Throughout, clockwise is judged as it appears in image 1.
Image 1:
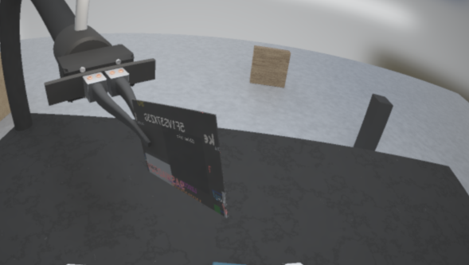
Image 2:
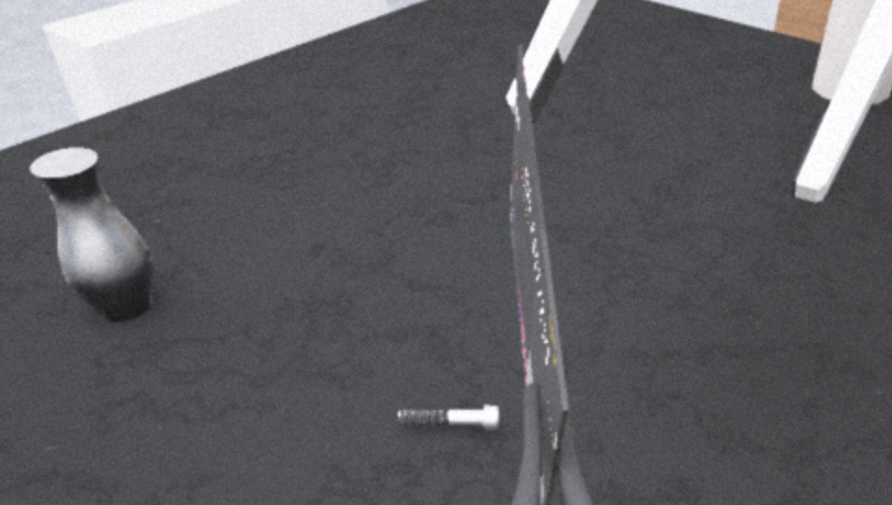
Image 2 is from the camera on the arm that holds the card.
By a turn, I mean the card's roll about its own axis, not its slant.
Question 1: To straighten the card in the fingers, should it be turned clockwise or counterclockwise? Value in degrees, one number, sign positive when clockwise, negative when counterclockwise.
2
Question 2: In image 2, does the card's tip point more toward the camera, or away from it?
away
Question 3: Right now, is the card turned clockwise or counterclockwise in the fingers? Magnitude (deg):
counterclockwise, 2 degrees
